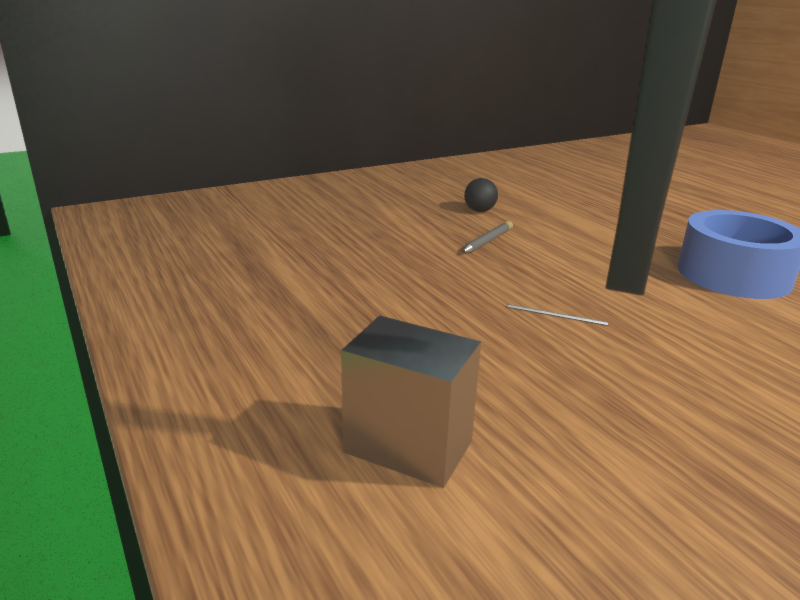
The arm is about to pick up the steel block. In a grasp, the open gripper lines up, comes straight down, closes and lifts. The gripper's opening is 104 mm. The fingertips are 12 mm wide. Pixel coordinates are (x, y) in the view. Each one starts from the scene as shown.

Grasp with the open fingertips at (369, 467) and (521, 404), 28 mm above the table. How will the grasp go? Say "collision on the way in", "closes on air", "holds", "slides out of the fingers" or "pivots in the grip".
slides out of the fingers

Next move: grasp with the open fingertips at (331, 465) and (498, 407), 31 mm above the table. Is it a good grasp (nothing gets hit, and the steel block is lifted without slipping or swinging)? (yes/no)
no
